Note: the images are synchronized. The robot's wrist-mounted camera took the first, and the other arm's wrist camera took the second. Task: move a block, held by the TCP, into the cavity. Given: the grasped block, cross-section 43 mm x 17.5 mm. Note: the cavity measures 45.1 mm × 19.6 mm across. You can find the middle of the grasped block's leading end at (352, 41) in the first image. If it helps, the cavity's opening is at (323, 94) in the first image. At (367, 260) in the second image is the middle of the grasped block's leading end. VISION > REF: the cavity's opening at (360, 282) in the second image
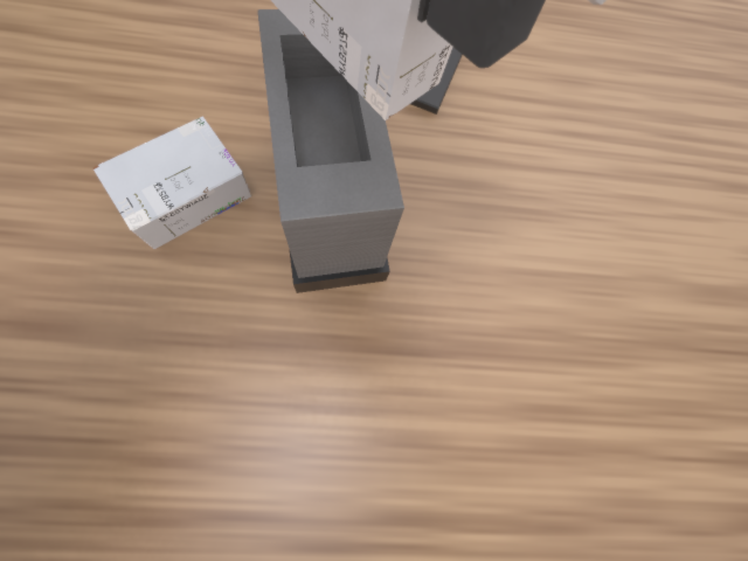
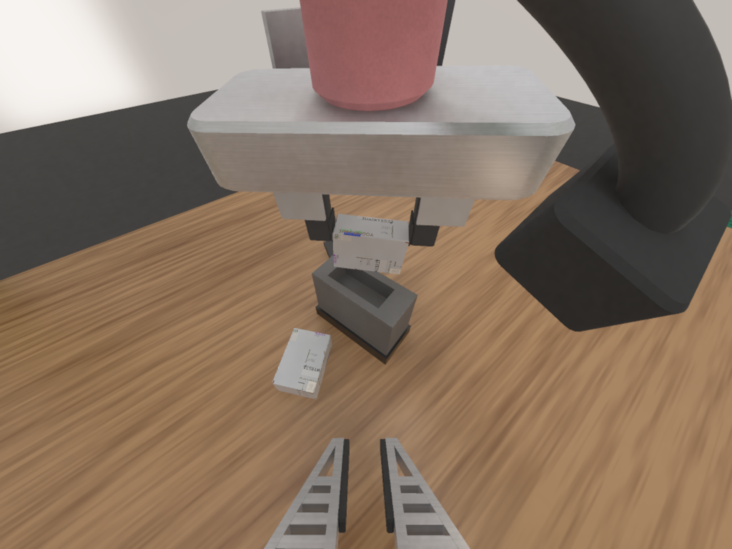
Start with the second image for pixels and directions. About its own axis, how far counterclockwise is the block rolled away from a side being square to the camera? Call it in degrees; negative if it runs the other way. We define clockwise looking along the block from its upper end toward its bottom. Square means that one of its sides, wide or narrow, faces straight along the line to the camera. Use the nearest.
1
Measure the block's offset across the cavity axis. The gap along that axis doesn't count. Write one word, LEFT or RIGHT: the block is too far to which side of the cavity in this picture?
RIGHT
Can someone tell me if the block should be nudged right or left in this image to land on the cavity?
It should be nudged left.
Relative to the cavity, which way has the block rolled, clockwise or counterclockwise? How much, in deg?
32° counterclockwise
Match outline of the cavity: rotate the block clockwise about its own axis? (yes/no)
yes
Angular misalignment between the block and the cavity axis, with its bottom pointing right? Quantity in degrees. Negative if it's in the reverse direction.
-3
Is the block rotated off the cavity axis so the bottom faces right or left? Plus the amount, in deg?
3° left
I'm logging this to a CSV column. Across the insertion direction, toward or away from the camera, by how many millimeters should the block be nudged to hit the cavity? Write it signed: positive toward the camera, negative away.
6.1
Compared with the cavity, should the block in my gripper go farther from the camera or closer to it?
It should go closer to the camera.
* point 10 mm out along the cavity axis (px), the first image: (322, 64)
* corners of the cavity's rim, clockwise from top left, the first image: (279, 35), (346, 32), (371, 160), (296, 167)
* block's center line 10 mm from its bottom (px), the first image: (355, 1)
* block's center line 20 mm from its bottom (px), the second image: (370, 239)
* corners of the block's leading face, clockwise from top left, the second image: (338, 248), (398, 255), (398, 274), (334, 266)
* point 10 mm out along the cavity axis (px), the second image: (360, 273)
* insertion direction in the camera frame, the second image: [0.00, 0.63, 0.78]
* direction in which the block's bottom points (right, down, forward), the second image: [-0.05, 0.61, 0.79]
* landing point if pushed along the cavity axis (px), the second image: (366, 275)
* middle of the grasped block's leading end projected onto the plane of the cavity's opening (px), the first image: (350, 93)
